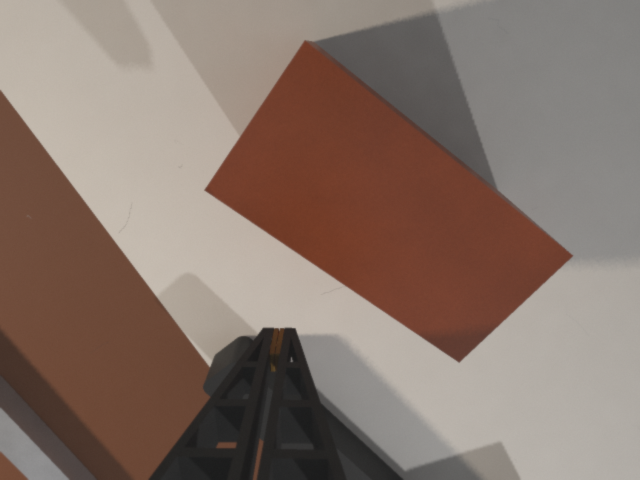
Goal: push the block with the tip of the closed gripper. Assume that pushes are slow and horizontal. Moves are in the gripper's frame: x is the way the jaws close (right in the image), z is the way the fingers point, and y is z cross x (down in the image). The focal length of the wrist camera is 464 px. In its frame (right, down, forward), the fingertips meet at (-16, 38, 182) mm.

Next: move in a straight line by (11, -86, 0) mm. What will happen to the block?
It slides, and turns clockwise by about 35° (seen from above).
